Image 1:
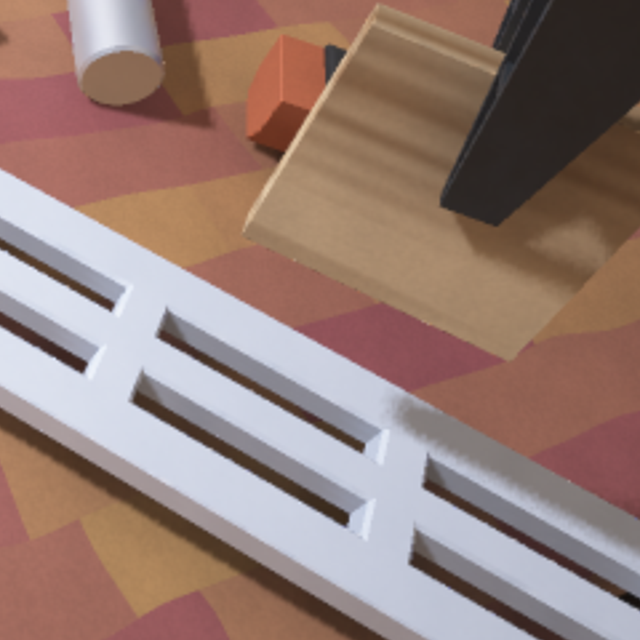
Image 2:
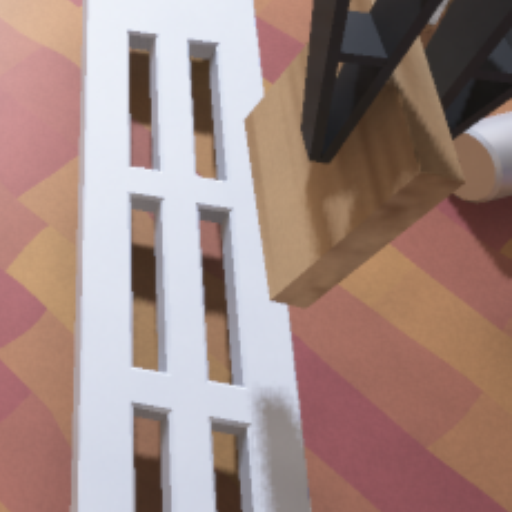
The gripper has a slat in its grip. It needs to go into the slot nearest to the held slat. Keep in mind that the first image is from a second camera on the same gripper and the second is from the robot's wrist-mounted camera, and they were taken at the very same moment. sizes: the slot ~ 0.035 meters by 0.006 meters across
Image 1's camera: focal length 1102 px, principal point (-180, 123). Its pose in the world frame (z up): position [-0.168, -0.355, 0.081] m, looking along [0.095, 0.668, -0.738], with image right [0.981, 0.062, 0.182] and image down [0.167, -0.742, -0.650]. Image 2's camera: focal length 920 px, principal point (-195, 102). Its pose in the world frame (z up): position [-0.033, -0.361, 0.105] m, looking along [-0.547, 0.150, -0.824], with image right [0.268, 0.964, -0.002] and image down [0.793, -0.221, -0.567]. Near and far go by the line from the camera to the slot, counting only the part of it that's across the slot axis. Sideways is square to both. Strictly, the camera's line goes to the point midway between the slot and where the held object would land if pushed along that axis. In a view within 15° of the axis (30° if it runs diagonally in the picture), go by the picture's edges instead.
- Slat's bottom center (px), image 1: (373, 284)
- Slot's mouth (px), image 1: (271, 381)
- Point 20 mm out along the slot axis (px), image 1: (341, 313)
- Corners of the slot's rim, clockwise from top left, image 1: (170, 308), (385, 428), (378, 459), (159, 336)
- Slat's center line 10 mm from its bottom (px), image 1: (412, 232)
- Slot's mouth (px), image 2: (221, 290)
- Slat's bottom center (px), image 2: (272, 208)
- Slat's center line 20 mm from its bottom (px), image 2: (343, 136)
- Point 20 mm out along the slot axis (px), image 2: (265, 243)
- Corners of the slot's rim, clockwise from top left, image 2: (199, 206), (230, 211), (245, 385), (210, 379)
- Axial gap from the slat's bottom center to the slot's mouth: 30.2 mm
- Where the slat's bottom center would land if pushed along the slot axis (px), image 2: (205, 284)
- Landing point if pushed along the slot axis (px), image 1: (262, 393)

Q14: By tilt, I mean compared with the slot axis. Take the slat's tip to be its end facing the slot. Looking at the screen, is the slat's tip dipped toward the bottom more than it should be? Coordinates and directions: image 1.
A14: Yes

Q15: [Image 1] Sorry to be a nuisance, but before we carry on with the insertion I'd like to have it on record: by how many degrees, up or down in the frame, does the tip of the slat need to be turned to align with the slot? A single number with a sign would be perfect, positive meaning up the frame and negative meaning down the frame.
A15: +6°

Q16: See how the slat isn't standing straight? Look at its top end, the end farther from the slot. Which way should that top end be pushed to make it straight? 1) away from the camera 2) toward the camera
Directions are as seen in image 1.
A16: 2

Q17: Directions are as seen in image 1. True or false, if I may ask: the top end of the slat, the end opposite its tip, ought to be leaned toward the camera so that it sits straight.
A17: True

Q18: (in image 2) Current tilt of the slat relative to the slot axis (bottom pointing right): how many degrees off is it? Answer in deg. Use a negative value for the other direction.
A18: -2

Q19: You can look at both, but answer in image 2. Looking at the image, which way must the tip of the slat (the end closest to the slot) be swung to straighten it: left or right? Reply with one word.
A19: right
